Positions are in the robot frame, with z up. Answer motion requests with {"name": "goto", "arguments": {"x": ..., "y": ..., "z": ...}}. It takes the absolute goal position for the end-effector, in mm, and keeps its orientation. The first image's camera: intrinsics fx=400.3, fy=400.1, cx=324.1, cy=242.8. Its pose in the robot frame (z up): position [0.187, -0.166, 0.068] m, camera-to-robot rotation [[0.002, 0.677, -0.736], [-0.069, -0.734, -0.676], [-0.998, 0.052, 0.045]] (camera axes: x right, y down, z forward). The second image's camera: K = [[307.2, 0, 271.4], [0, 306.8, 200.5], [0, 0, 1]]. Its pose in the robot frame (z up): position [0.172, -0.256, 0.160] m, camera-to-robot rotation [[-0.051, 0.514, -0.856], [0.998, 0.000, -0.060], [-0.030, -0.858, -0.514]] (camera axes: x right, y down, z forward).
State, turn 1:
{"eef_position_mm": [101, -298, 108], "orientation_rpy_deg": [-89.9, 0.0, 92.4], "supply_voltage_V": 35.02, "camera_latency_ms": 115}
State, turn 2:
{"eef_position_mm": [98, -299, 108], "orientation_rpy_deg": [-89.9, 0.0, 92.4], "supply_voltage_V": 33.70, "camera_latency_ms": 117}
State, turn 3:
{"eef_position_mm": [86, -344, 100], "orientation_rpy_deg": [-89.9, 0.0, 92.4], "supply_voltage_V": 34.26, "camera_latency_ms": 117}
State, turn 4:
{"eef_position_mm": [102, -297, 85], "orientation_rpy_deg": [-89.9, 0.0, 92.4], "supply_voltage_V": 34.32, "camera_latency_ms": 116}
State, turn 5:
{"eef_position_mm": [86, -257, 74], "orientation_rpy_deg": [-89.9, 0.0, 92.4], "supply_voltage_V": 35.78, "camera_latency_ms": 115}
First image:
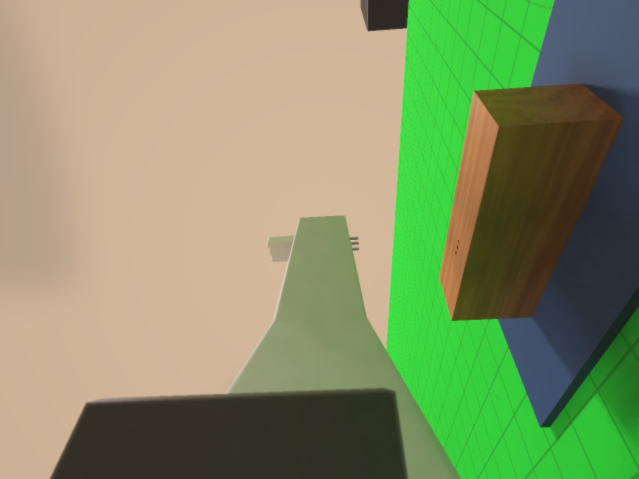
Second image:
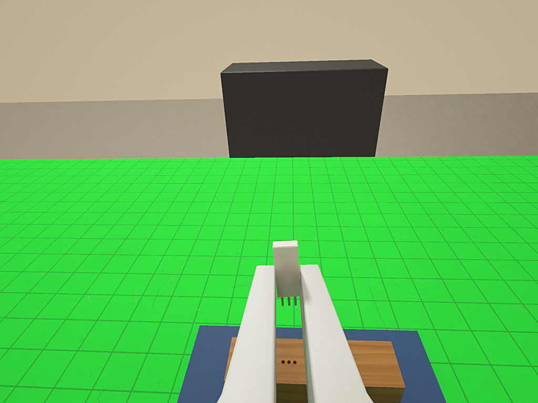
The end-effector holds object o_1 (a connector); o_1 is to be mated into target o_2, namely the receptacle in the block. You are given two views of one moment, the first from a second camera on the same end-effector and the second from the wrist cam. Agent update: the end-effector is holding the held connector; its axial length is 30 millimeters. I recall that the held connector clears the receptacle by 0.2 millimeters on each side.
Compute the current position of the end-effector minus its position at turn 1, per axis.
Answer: [-15, 41, -34]
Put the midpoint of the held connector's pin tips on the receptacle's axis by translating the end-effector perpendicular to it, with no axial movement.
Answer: {"name": "goto", "arguments": {"x": 90, "y": -257, "z": 74}}
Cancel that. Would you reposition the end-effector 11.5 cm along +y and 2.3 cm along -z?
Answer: {"name": "goto", "arguments": {"x": 86, "y": -142, "z": 51}}
